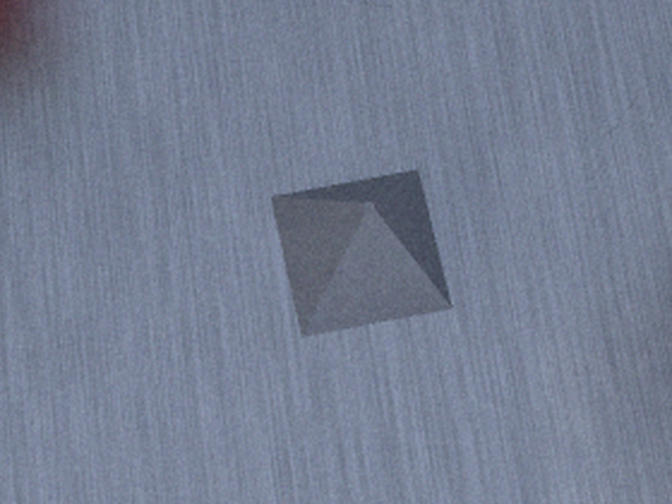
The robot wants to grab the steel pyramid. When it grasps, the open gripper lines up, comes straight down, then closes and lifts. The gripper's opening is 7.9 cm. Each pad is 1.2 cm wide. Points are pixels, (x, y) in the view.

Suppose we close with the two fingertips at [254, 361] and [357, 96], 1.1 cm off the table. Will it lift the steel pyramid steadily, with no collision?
No.
